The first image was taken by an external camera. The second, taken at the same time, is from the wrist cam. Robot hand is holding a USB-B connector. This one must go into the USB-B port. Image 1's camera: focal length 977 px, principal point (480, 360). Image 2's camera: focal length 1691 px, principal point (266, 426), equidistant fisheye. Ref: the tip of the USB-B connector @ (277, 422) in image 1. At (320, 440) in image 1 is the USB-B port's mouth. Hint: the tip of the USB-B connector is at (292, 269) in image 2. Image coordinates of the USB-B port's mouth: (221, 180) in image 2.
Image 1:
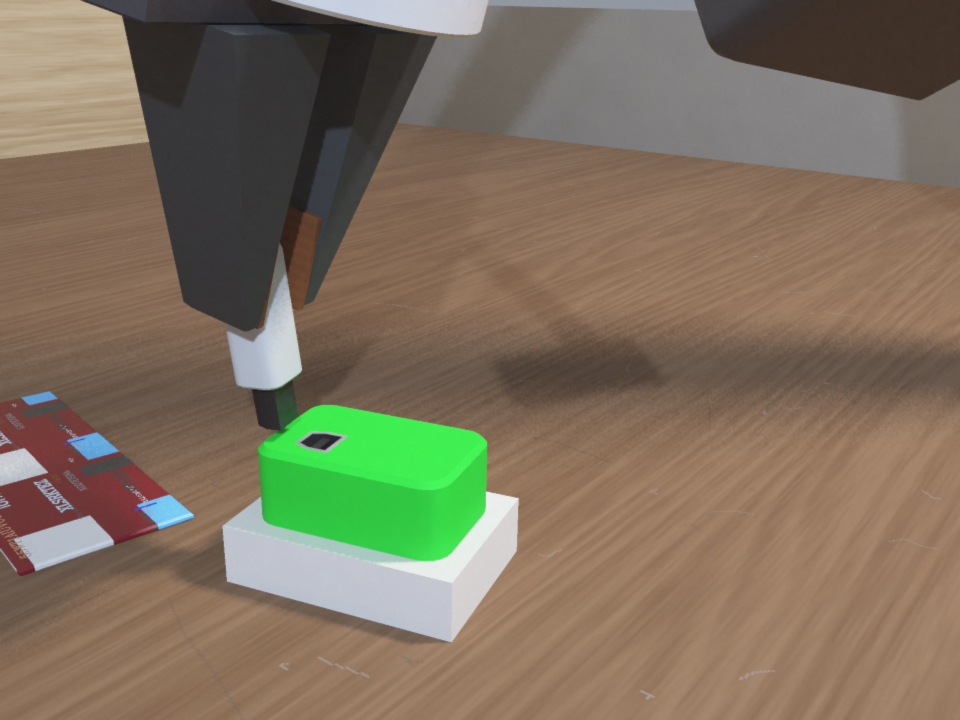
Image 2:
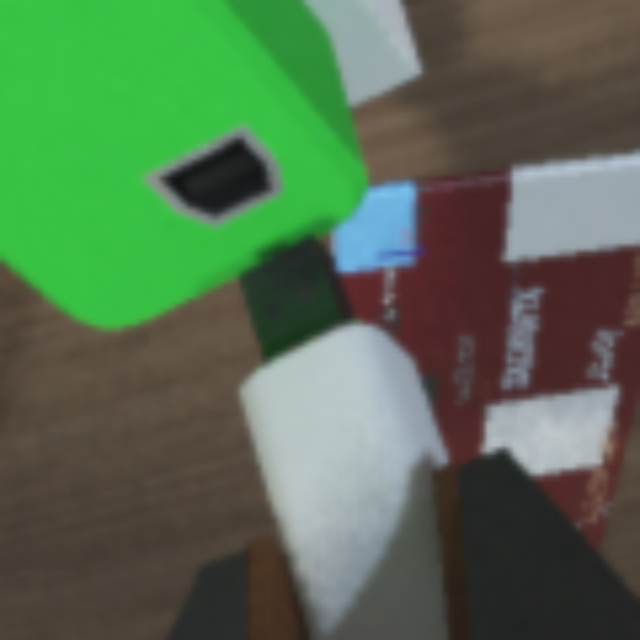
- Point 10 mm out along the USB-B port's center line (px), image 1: (318, 402)
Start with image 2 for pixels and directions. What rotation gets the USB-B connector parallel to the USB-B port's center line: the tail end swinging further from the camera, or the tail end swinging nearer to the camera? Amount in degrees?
3° nearer
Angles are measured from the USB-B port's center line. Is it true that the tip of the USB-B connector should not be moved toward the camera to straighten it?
Yes
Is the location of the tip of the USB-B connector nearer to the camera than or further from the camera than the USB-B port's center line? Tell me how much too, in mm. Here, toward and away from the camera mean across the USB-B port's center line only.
11 mm further
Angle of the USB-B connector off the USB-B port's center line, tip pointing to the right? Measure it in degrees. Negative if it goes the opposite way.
-5
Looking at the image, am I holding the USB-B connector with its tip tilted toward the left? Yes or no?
Yes
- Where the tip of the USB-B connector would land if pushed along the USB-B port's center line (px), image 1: (278, 432)
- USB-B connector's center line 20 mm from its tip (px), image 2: (351, 451)
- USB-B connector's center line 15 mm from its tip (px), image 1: (267, 366)
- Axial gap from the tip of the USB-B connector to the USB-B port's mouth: 3 mm
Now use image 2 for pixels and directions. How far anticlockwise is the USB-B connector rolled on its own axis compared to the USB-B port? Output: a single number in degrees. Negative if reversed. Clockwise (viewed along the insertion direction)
0
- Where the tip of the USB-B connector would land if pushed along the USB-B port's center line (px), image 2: (288, 246)
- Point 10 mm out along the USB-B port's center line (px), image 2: (236, 267)
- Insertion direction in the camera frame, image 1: [-0.02, 0.94, 0.35]
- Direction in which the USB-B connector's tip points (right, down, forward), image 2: [-0.24, -0.82, 0.51]
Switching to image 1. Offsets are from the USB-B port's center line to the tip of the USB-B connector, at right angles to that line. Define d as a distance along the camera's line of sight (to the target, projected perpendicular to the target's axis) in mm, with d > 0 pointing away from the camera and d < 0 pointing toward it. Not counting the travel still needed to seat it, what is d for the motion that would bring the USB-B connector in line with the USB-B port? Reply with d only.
-6
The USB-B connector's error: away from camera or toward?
Away from the camera.
